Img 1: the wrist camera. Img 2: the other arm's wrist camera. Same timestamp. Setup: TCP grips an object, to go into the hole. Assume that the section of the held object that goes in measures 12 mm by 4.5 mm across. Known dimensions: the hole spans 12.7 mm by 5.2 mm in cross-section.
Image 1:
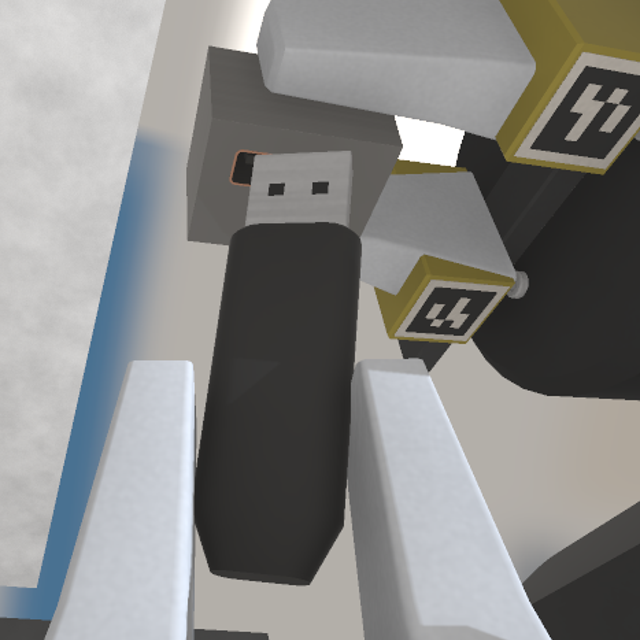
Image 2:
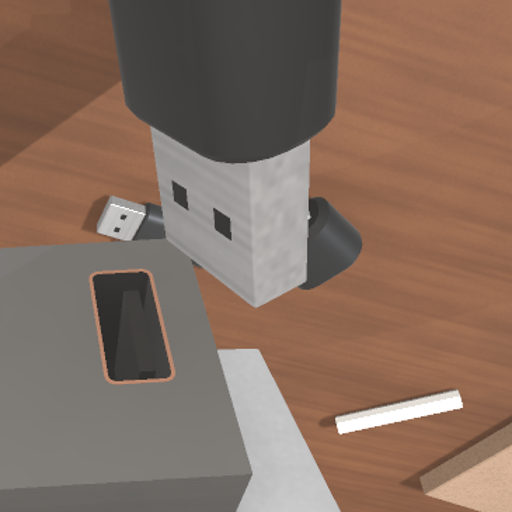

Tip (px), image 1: [304, 164]
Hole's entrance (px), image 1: [278, 173]
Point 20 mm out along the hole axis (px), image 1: [292, 277]
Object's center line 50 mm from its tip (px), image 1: [261, 561]
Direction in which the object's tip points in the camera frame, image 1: [0.13, -0.92, 0.36]
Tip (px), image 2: [231, 260]
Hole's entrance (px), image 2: [129, 323]
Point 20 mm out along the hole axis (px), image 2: [159, 102]
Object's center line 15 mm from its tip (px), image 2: [218, 64]
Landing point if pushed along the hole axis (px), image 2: [213, 324]
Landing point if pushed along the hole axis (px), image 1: [298, 129]

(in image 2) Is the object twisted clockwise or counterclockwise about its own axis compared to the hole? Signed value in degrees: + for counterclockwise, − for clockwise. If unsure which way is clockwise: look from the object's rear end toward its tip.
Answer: 22

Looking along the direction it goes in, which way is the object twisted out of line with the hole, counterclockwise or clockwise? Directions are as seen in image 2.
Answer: It's twisted 22° counterclockwise out of line.

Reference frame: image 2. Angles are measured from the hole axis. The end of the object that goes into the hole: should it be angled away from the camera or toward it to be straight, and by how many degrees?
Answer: Away from the camera, 3°

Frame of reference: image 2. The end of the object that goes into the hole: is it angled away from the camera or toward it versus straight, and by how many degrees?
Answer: Toward the camera, 3°

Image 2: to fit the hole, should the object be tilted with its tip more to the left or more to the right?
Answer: left

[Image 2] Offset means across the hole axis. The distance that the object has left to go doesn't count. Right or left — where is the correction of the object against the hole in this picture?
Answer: Left

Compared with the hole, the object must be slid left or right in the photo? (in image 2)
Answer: Left

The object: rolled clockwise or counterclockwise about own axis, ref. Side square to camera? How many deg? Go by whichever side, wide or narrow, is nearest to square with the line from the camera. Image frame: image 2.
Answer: Counterclockwise, 33 degrees

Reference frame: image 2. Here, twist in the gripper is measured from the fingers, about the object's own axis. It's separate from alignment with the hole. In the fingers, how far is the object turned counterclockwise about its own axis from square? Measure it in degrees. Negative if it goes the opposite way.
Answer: 12

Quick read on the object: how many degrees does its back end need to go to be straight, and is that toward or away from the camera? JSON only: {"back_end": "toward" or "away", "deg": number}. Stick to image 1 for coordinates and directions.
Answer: {"back_end": "toward", "deg": 10}
